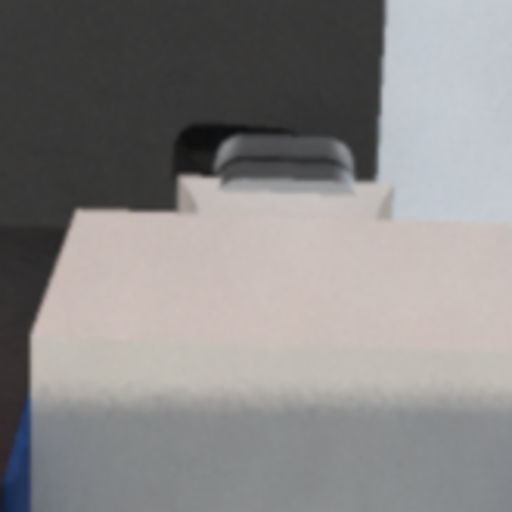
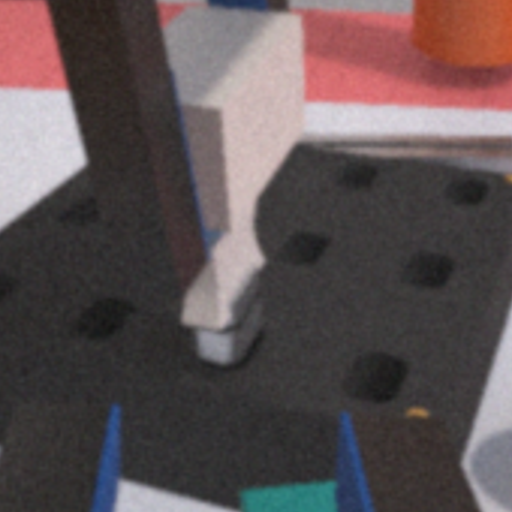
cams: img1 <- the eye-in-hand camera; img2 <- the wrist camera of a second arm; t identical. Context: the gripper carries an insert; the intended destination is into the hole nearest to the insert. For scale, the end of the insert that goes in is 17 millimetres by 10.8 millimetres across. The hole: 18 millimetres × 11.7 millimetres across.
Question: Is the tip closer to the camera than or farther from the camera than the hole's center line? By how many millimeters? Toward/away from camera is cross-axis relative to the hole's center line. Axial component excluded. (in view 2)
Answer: Closer, 6.7 mm

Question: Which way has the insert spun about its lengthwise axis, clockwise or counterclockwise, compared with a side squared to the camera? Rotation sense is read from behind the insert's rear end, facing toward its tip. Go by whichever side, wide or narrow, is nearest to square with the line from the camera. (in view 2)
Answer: Clockwise

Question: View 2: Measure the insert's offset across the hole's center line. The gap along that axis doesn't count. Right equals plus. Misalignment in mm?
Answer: -0.8 mm

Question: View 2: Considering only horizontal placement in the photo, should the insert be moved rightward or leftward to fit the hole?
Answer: It should be moved rightward.

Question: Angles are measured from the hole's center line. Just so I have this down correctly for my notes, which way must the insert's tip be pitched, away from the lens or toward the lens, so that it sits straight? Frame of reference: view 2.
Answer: Toward
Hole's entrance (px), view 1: (240, 168)
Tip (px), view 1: (283, 175)
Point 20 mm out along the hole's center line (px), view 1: (215, 227)
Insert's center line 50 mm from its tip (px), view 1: (291, 379)
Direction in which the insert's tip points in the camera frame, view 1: [0.00, -0.19, 0.98]
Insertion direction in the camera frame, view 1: [0.12, -0.18, 0.98]
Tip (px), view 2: (228, 337)
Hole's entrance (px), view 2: (232, 345)
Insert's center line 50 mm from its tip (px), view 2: (210, 132)
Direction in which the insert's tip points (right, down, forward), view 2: [0.08, 0.86, 0.51]
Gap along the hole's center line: 6.5 mm
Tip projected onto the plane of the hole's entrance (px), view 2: (229, 363)
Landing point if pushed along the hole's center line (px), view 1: (289, 157)
